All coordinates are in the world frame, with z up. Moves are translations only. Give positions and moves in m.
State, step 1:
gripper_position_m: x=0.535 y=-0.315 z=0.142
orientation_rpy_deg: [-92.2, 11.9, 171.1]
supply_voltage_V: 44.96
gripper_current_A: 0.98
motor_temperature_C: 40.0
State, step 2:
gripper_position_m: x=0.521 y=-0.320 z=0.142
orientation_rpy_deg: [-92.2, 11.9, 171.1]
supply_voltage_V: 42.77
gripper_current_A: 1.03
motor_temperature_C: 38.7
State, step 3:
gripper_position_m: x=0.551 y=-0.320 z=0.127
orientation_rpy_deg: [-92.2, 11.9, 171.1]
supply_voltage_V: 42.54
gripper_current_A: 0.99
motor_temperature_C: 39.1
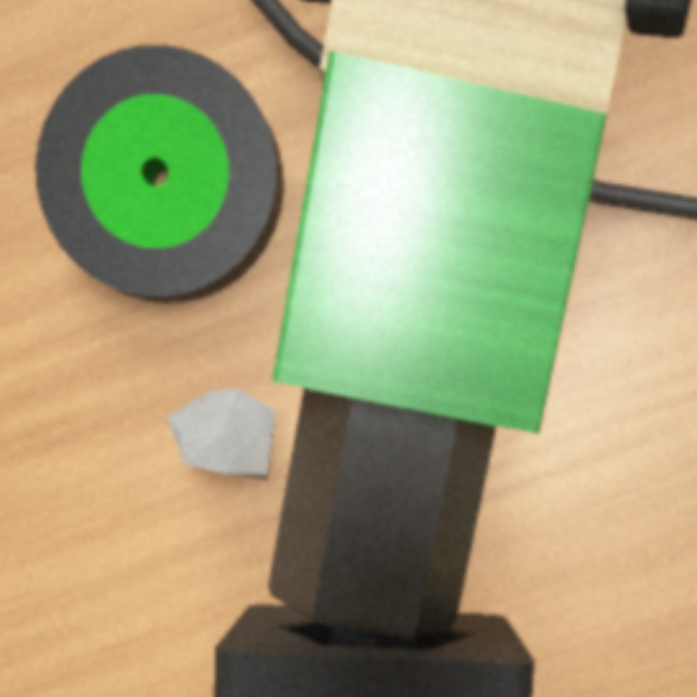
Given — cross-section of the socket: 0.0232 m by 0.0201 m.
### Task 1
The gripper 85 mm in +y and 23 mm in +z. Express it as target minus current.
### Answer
x=0.000 y=0.085 z=0.023
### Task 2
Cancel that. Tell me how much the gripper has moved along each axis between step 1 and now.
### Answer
x=0.016 y=-0.005 z=-0.015
